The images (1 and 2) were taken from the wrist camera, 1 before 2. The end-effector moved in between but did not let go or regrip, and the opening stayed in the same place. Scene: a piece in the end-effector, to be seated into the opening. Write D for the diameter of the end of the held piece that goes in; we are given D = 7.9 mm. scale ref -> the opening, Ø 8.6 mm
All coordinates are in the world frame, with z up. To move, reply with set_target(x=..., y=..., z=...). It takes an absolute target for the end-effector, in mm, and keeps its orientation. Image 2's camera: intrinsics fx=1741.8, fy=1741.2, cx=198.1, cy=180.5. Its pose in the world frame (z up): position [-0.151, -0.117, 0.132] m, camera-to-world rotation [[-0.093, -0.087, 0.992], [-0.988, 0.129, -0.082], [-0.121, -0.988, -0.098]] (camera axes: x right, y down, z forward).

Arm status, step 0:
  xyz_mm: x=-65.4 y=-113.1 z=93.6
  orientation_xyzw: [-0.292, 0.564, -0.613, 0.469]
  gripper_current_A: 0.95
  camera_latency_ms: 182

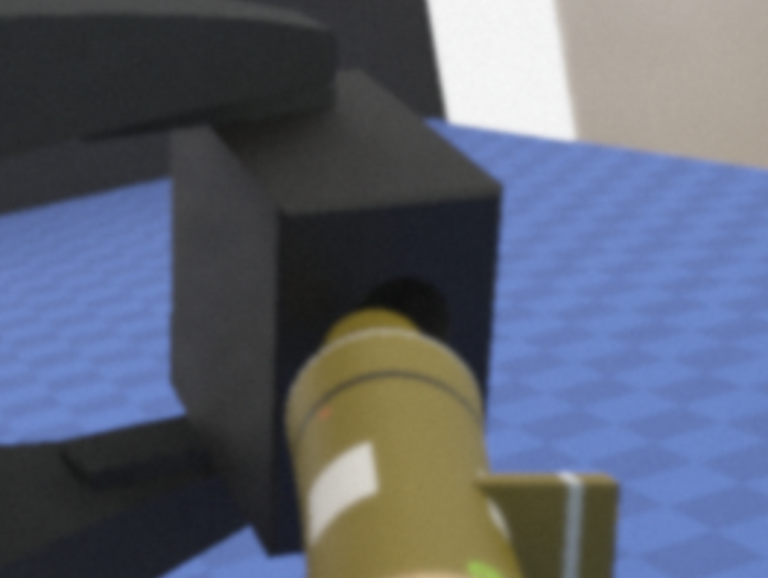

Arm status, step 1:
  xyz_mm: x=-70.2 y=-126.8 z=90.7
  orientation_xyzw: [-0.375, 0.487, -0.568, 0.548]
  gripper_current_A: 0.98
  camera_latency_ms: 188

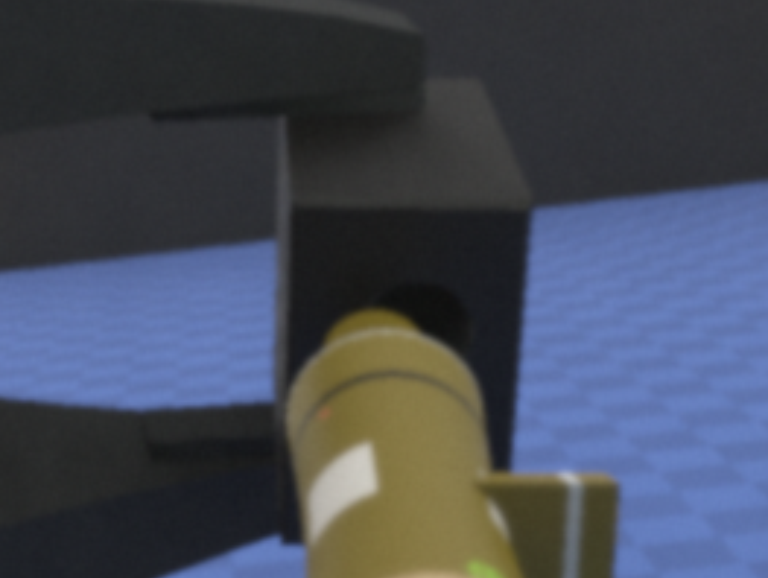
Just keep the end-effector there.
set_target(x=-70.2, y=-126.8, z=90.7)
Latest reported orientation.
[-0.375, 0.487, -0.568, 0.548]
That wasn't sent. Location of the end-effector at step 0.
x=-65.4 y=-113.1 z=93.6
